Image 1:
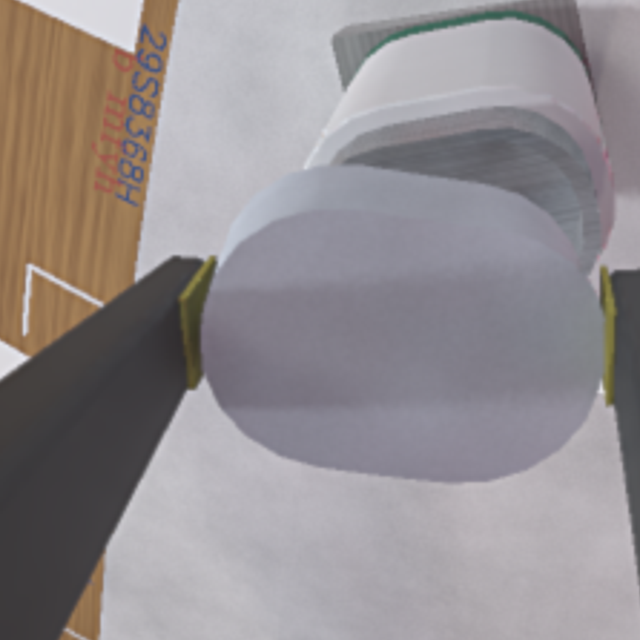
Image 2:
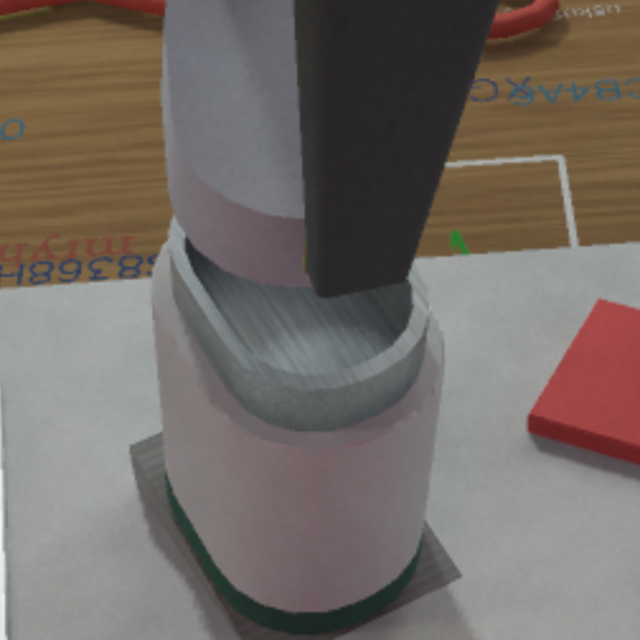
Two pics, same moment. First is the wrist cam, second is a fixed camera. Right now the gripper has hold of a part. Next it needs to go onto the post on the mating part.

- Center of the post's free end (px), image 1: (452, 236)
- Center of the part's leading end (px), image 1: (400, 297)
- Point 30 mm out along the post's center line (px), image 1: (441, 312)
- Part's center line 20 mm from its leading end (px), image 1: (405, 355)
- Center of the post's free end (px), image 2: (298, 268)
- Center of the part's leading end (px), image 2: (290, 142)
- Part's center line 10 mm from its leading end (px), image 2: (295, 107)
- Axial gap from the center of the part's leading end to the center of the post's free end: 26 mm
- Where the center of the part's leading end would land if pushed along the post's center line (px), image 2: (289, 240)
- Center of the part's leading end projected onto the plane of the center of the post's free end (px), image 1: (415, 233)

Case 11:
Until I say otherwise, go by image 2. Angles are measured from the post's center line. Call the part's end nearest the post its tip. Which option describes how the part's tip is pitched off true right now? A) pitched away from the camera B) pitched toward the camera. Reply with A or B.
A

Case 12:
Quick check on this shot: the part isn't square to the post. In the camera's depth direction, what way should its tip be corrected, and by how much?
Toward the camera, 6°

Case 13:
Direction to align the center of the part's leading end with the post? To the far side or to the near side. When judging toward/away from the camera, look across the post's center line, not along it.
Near side

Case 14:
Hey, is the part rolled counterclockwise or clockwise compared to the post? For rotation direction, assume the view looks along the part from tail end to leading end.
Clockwise

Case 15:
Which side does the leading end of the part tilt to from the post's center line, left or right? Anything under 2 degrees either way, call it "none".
Left

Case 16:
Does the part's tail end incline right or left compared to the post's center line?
Right

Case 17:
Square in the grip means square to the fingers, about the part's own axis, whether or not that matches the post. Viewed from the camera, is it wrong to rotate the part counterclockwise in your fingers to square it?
No

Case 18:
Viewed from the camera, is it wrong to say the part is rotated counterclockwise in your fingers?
Yes

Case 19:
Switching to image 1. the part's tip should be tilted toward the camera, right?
yes
